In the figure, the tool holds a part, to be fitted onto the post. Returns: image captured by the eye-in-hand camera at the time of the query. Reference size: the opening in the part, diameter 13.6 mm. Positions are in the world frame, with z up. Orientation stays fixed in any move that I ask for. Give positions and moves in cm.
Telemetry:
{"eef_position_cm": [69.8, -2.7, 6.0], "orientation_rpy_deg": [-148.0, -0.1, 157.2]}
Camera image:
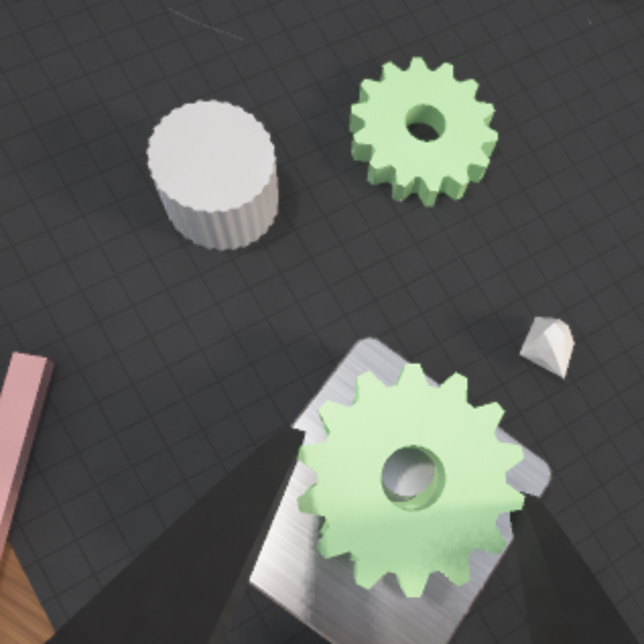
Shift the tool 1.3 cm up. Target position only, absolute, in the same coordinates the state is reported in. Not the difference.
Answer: [69.8, -2.7, 7.3]
